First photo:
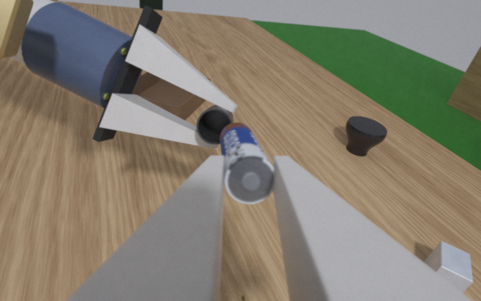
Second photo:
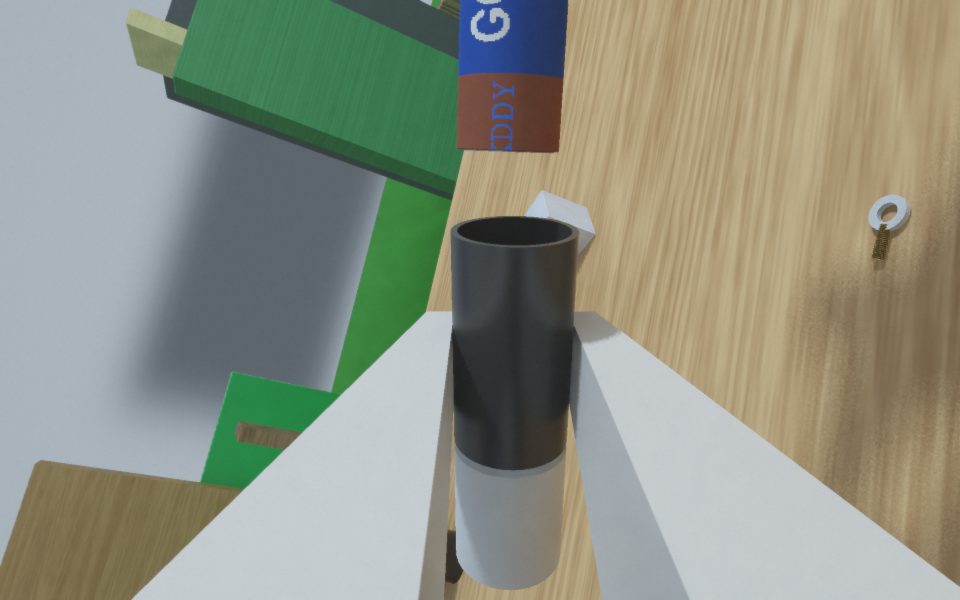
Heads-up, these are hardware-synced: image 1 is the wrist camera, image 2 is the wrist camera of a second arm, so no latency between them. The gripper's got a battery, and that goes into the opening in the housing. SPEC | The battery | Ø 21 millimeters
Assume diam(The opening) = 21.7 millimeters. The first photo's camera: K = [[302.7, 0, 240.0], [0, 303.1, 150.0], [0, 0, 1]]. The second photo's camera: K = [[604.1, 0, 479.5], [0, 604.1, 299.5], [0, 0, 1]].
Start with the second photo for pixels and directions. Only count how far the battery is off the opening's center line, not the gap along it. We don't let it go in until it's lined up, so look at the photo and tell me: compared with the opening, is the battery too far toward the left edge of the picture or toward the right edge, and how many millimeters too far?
Toward the left edge, 1.7 mm

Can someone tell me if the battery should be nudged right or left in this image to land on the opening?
It should be nudged right.

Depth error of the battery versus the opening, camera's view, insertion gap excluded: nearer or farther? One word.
farther

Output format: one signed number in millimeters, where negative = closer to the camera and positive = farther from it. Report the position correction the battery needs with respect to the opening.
-15.7

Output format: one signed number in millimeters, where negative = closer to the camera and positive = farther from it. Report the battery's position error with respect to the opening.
15.7

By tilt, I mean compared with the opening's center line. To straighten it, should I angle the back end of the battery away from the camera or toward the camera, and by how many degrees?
Toward the camera, 7 degrees

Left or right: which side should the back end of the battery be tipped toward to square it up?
Left

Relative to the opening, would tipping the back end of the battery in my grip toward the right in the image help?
No
